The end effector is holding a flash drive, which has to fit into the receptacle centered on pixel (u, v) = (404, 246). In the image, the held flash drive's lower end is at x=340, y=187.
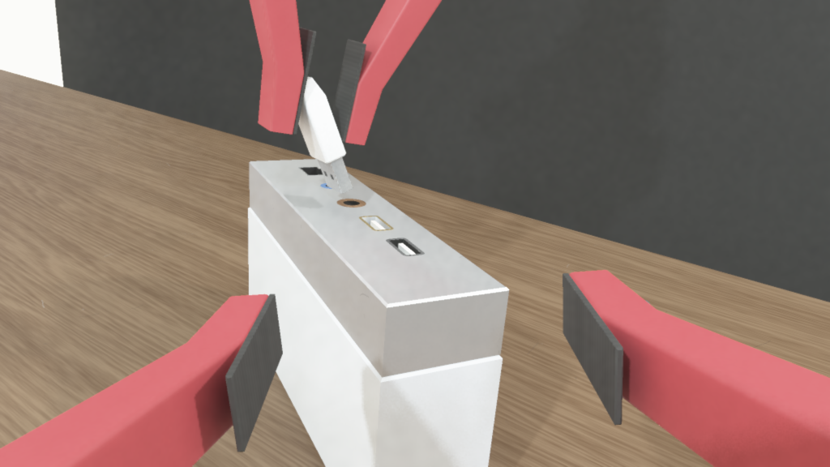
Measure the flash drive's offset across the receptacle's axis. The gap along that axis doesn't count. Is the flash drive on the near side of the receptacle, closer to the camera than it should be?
No
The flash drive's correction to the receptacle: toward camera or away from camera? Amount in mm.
Toward camera, 36.4 mm.
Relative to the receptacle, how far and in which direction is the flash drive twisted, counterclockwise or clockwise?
It's twisted 5.3° counterclockwise.
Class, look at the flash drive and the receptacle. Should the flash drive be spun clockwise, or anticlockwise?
clockwise
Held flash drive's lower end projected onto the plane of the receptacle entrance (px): x=339, y=205
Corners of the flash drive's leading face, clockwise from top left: x=327, y=186, x=338, y=180, x=353, y=188, x=341, y=194
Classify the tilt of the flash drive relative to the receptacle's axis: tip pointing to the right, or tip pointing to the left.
Right
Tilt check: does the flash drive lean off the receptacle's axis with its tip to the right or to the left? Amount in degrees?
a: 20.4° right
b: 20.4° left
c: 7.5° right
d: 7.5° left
a
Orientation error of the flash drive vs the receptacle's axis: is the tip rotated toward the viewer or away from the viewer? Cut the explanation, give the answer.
Away
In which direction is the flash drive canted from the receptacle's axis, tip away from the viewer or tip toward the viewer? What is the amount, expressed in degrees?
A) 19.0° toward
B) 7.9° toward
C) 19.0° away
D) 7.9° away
D
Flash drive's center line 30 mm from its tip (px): x=309, y=104
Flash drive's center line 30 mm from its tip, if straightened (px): x=343, y=98
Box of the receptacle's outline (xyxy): [388, 238, 421, 255]
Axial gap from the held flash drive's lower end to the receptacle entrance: 6.5 mm
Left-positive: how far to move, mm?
-21.3 mm
